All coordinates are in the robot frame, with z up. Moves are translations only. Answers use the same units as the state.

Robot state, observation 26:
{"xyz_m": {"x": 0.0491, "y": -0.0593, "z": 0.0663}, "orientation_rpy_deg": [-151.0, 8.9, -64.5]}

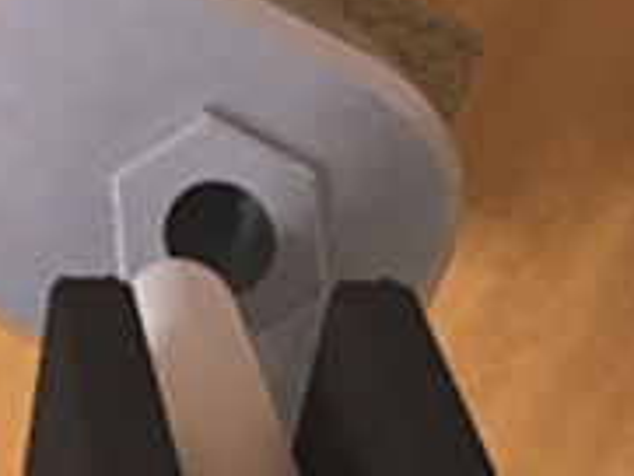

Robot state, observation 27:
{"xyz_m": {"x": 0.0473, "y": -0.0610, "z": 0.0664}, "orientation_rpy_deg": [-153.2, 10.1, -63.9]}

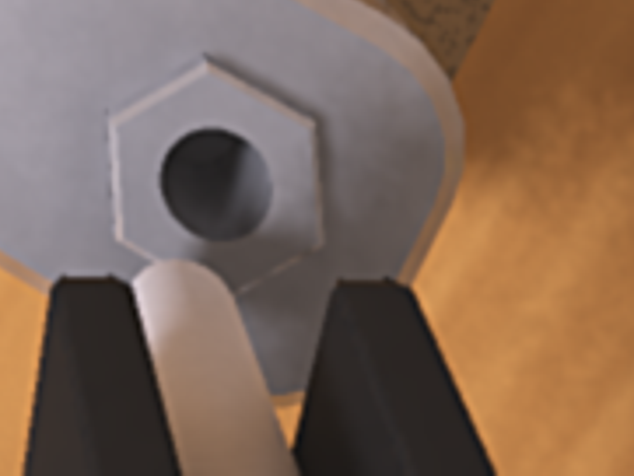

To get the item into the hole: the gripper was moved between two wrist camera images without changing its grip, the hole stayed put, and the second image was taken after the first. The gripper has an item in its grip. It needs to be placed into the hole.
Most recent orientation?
[-153.2, 10.1, -63.9]

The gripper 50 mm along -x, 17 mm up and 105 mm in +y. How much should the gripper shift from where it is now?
{"x": -0.0500, "y": 0.1050, "z": 0.0170}
